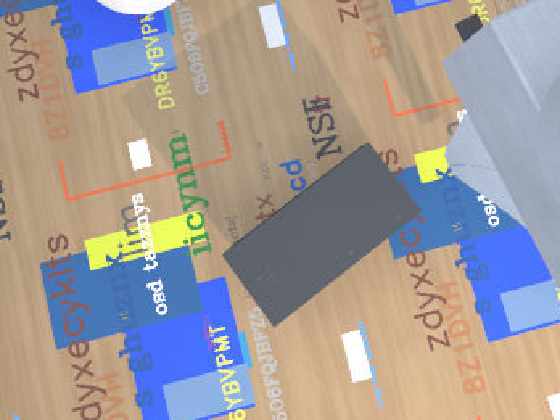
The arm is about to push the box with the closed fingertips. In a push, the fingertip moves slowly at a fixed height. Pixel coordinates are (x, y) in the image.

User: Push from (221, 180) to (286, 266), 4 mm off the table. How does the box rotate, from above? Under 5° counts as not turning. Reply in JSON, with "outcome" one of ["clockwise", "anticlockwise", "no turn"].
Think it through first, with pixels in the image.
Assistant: In the image, it goes mostly down.
The center of mass is at (321, 228).
The push's line passes left of the center of mass.
Pushing down, left of the center of mass, turns it counterclockwise.
Answer: {"outcome": "anticlockwise"}
